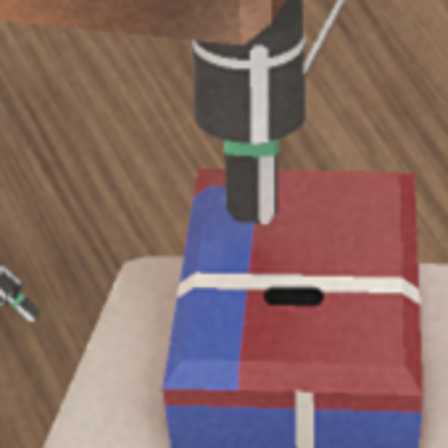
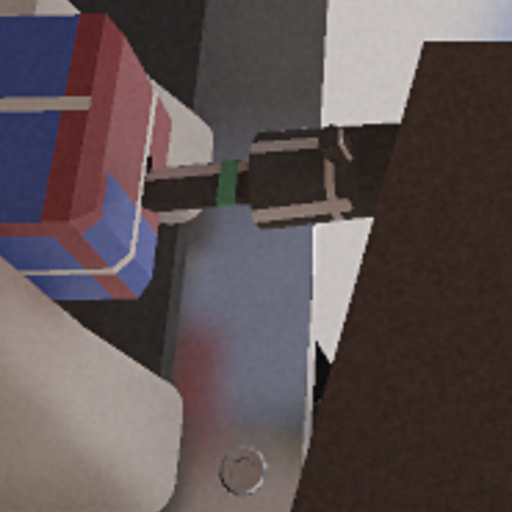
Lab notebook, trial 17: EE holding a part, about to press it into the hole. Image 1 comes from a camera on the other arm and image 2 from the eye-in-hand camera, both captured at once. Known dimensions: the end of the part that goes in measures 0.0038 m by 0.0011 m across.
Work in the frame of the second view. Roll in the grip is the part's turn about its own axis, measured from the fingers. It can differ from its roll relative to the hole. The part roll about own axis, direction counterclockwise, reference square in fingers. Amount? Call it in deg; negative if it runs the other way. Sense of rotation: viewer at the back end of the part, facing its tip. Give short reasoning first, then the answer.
Across its tip, its midline runs from (142, 207) to (147, 175)
Square in the fingers, that would run from (140, 204) to (149, 178)
So it's rolled about 16° counterclockwise
Answer: 16

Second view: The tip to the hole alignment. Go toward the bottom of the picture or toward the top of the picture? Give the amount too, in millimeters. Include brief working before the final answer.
Tip at (144, 191), hole at (147, 177)
Gap along the axis ≈ 1.6 mm
Pushed straight in, it lands at (124, 191)
Its miss has a component of 13.3 px toward the bottom of the picture
Scale that way ≈ 12.37 px/mm
Offset = 13.3 / 12.37 = 1.1 mm
Answer: 1.1 mm up

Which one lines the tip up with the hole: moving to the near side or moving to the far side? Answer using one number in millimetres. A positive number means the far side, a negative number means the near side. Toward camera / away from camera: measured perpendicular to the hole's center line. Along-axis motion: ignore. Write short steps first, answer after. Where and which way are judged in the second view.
The second view: tip at (144, 191), hole at (147, 177)
The first view: tip at (252, 219), hole at (293, 296)
Let g be the gap along the axis, d the offset away from the second view's camera, and s the offset downward in the second view
s ≈ 1.1 mm
In the second view it looks -0.2 mm out along the axis: 0.96 g + 0.28 d = -0.2
In the first view it looks 5.4 mm out along the axis: 0.56 g - 0.78 d - 0.26 s = 5.4
Solving: g = 1.6 mm, d = -6.2 mm
Answer: 6.2

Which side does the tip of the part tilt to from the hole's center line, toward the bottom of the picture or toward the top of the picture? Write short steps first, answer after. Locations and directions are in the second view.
Tip at (144, 191)
10 mm back along its center line: (266, 179)
If it were straight, that would be at (271, 188)
The difference has a component of 8.4 px toward the top of the picture
At about 12.87 px/mm, that's 8.4 / 12.87 = 0.7 mm
Its back end leans asin(0.7 / 10) = 4° that way, so its tip points toward the bottom of the picture
Answer: down

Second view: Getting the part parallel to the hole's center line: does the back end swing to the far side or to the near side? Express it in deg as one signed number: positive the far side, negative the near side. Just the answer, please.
8
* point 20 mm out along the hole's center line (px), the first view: (288, 94)
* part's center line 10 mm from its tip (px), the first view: (249, 108)
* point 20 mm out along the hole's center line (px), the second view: (385, 171)
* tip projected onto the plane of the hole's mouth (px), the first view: (253, 233)

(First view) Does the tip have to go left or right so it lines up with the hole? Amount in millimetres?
2.7 mm right
